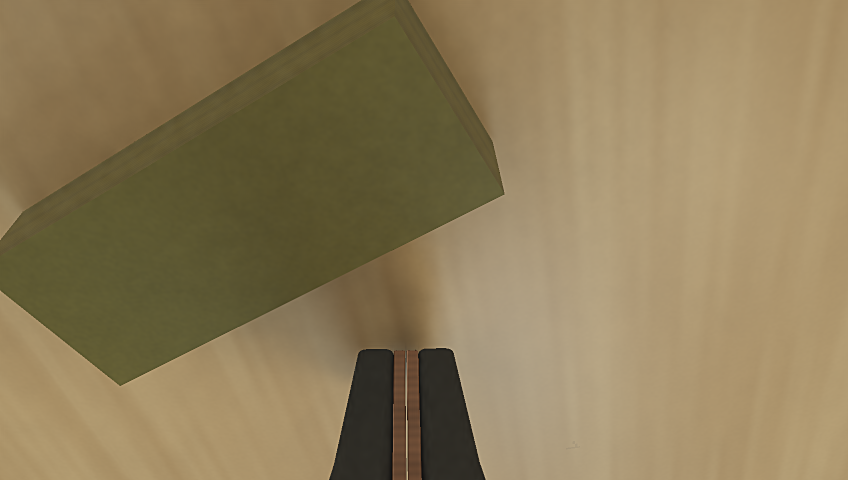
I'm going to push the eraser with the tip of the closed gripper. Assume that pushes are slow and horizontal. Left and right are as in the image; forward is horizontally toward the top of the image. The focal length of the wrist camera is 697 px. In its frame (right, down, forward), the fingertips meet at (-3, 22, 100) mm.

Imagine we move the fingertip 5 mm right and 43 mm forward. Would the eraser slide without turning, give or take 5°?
No.

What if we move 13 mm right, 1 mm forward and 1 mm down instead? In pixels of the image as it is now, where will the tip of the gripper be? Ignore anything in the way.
(498, 383)
